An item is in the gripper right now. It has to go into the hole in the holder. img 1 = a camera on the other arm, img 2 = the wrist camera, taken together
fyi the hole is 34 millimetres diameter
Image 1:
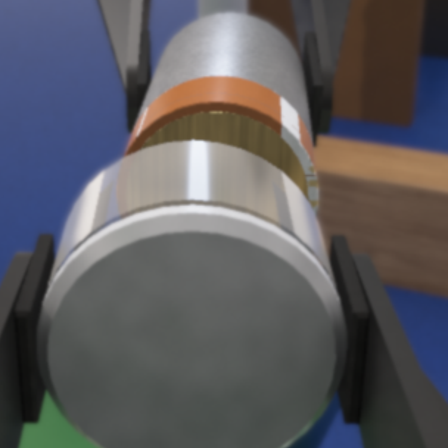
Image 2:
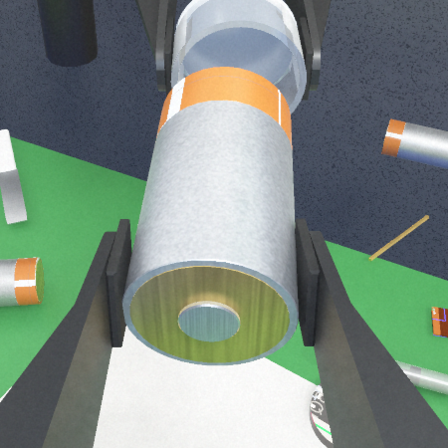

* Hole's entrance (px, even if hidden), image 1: (192, 263)
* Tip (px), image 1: (216, 198)
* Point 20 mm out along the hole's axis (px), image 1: (192, 203)
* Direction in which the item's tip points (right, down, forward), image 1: [-0.06, 0.39, -0.92]
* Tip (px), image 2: (226, 121)
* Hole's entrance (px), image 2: (238, 82)
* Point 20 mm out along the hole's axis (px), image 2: (241, 125)
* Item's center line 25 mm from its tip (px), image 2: (220, 187)
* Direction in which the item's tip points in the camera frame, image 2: [0.06, -0.68, 0.73]
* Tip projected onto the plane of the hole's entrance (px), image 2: (224, 79)
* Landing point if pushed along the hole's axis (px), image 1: (219, 256)
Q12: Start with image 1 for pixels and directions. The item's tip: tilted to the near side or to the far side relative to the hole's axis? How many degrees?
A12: 0.7 deg to the near side
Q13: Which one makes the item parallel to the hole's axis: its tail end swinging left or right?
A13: Left
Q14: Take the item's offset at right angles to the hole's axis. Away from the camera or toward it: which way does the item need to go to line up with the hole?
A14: away
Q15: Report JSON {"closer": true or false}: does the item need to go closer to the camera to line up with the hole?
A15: {"closer": false}
